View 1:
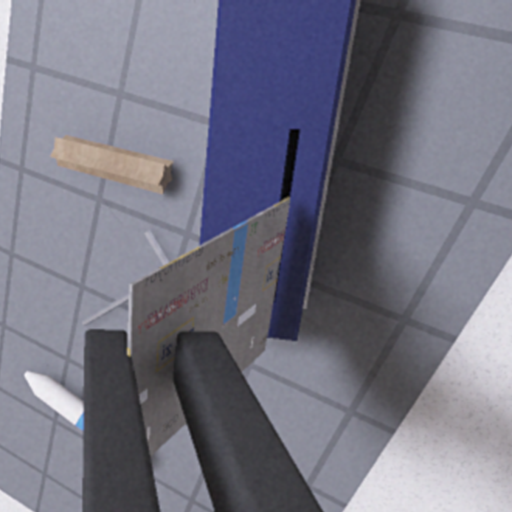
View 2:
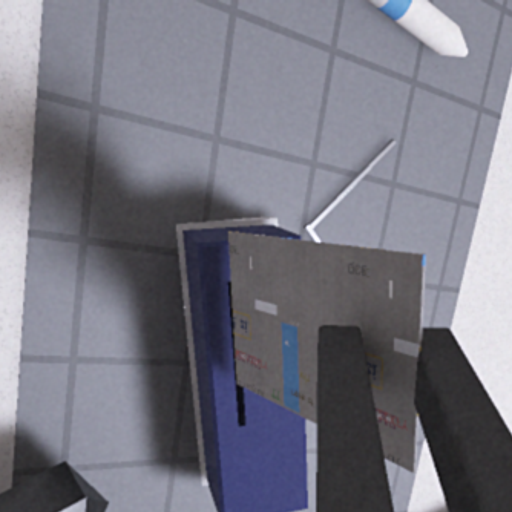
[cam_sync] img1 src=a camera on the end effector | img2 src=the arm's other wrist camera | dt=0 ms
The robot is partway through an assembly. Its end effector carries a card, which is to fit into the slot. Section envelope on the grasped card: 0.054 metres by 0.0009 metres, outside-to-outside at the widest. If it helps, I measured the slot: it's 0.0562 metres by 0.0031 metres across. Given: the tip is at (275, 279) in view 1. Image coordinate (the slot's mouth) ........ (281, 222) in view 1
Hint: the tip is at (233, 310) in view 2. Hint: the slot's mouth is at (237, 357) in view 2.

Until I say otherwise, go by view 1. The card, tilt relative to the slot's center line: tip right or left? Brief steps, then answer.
Tip at (275, 279)
50 mm back along its center line: (202, 334)
If it were straight, that would be at (262, 341)
The difference has a component of 60.7 px left
At about 3.82 px/mm, that's 60.7 / 3.82 = 15.9 mm
Its rear end leans asin(15.9 / 50) = 19° that way, so its tip points right
Answer: Right

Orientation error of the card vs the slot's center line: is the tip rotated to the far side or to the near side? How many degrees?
Near side, 3°

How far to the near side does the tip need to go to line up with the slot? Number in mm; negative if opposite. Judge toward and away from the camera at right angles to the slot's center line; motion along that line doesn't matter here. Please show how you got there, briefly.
View 1: tip at (275, 279), slot at (281, 222)
View 2: tip at (233, 310), slot at (237, 357)
Let g be the gap along the axis, d the offset away from view 1's camera, and s the offset to the right in view 1
s ≈ 2.2 mm
In view 1 it looks 18.4 mm out along the axis: 0.24 g + 0.97 d - 0.02 s = 18.4
In view 2 it looks -14.2 mm out along the axis: 0.38 g - 0.78 d - 0.5 s = -14.2
Solving: g = 3.0 mm, d = 18.3 mm
Answer: 18.3

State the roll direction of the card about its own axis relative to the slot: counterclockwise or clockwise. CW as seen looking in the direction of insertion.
Clockwise
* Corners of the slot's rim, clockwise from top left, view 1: (289, 128), (300, 128), (274, 303), (265, 302)
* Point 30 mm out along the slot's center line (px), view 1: (275, 248)
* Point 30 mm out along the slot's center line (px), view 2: (257, 386)
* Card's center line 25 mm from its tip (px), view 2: (273, 323)
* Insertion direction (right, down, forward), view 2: [-0.32, -0.32, 0.89]
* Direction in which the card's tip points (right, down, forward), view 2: [-0.61, -0.23, 0.76]
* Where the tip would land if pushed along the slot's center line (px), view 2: (231, 308)
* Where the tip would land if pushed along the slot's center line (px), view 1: (276, 276)

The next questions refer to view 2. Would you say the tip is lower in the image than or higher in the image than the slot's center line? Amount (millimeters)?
Higher, 18.3 mm

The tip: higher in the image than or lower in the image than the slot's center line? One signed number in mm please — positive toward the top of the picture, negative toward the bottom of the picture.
18.3

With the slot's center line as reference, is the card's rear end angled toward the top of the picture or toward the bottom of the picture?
Up

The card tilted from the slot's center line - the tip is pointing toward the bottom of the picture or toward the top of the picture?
Down
